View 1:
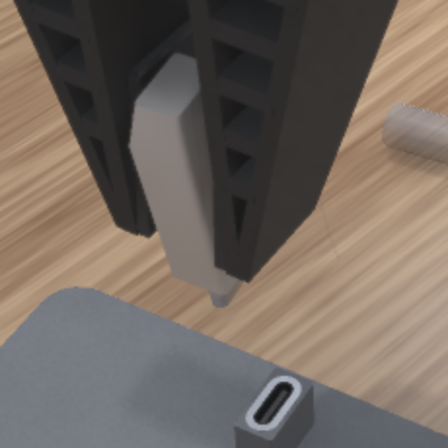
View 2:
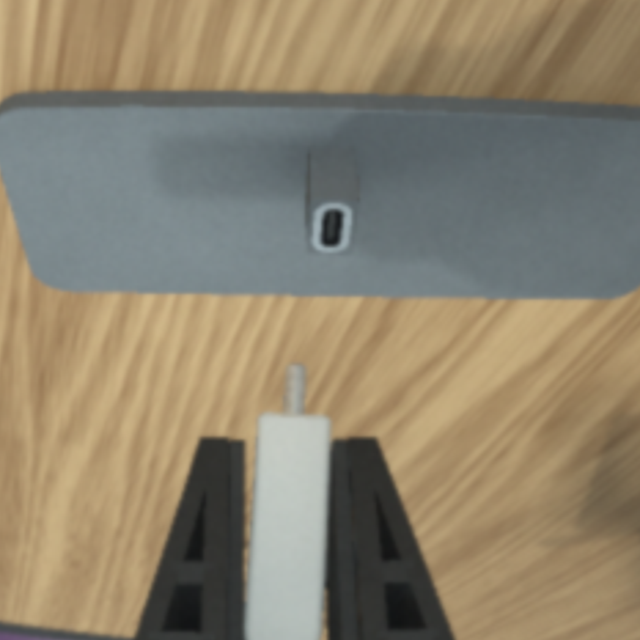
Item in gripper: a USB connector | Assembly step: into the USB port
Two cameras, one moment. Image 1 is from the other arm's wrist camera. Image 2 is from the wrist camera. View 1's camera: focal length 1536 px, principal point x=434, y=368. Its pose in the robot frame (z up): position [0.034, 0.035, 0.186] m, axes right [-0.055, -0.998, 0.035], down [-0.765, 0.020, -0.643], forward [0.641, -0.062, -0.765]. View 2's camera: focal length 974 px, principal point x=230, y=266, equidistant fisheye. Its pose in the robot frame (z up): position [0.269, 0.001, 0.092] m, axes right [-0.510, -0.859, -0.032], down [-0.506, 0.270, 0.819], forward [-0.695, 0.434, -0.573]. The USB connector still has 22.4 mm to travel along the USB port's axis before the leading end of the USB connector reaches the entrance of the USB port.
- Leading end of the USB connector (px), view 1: x=232, y=285
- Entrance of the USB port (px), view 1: x=273, y=403
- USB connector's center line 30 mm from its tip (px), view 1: x=189, y=131
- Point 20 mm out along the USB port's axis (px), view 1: x=266, y=310
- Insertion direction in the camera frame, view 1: [-0.03, 0.64, 0.76]
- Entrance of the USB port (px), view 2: x=331, y=228
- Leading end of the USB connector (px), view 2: x=295, y=375
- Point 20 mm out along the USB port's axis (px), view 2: x=336, y=357
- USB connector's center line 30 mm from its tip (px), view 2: x=282, y=621
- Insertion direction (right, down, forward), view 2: [0.03, -0.82, 0.57]
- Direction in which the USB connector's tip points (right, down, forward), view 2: [0.07, -0.89, 0.46]
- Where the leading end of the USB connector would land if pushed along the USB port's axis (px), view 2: x=294, y=228
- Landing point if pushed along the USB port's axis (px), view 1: x=242, y=391

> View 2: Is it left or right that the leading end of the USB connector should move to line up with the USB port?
Right

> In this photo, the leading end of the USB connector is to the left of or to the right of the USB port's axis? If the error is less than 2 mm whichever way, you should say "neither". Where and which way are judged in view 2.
Left

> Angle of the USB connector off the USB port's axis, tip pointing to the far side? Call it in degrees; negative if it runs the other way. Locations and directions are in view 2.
-8

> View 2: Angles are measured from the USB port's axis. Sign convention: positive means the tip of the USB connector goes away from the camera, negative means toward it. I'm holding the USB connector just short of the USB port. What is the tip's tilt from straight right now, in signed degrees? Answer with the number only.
-8

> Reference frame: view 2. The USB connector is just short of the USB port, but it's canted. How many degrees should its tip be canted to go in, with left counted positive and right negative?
+3°

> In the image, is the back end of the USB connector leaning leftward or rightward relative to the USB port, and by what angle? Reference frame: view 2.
Leftward, 3°
